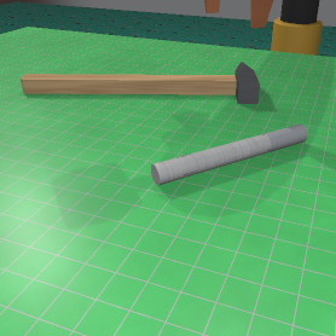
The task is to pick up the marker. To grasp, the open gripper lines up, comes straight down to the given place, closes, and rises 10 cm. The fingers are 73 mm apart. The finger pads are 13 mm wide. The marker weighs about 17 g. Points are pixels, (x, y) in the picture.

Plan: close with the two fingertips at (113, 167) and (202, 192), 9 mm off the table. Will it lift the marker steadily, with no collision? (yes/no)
no
